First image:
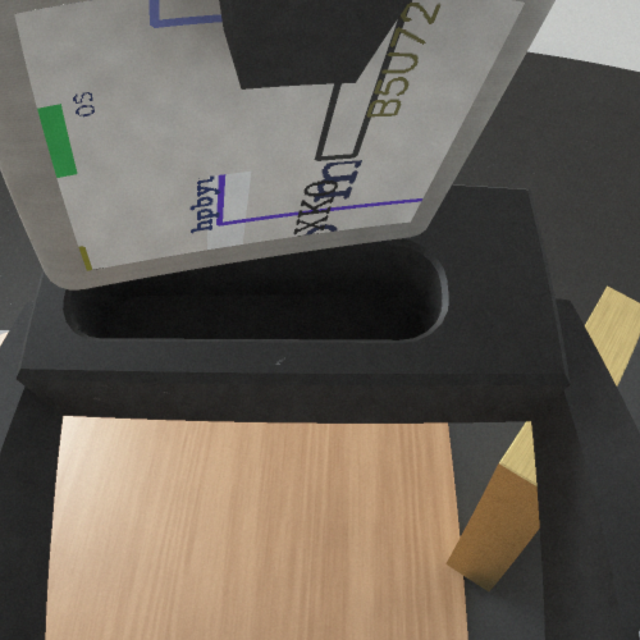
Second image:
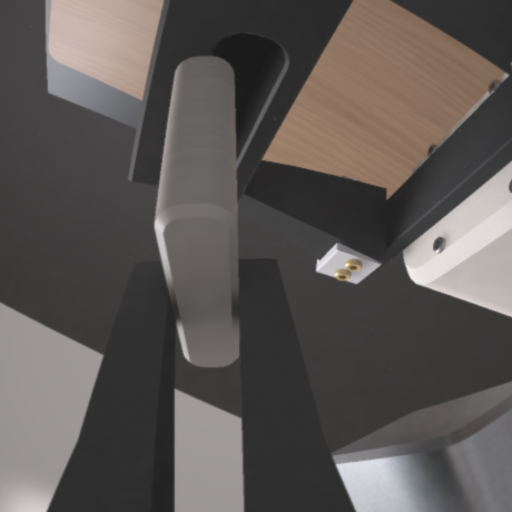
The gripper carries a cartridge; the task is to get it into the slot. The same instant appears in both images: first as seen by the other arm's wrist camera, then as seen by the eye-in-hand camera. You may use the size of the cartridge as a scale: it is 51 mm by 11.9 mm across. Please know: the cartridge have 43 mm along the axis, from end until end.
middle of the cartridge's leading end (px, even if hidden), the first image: [243, 226]
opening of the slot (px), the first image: [247, 286]
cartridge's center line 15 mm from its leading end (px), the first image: [252, 144]
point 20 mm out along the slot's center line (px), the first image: [226, 194]
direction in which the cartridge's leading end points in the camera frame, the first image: [-0.19, 0.40, 0.90]
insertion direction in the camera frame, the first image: [0.00, 0.42, 0.91]
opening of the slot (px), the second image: [223, 121]
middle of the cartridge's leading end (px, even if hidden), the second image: [209, 149]
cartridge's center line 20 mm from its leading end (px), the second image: [207, 212]
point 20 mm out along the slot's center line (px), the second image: [218, 187]
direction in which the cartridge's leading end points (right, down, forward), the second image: [-0.03, -0.85, 0.53]
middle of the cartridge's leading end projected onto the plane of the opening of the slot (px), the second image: [212, 117]
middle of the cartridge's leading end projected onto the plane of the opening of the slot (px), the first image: [252, 268]
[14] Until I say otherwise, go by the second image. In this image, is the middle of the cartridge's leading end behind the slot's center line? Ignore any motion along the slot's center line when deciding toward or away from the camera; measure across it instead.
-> no
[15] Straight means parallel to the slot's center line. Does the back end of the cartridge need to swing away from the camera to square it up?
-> Yes
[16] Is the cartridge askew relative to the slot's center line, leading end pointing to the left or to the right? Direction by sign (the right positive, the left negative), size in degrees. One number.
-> -2
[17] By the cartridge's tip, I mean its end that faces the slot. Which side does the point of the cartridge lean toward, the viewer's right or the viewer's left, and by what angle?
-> The viewer's left, 2°
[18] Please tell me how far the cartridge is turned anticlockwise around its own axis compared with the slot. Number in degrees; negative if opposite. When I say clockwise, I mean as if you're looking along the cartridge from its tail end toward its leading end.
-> 17
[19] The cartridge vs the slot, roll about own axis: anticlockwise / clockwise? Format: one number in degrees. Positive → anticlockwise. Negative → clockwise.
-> 17
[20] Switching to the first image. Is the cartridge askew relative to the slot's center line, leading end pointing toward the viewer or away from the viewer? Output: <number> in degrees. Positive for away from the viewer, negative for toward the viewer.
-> 3
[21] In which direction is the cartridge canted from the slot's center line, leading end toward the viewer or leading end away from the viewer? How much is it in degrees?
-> 3° away
